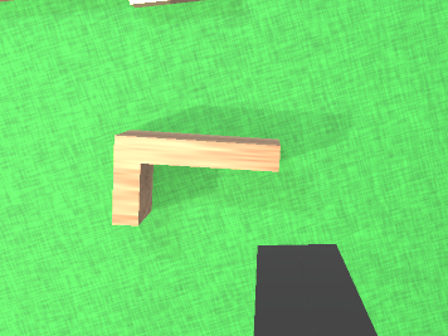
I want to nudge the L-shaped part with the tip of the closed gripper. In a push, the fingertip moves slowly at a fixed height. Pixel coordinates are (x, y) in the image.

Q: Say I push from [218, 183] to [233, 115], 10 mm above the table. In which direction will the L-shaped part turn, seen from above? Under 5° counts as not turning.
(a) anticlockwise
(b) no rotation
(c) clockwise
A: a
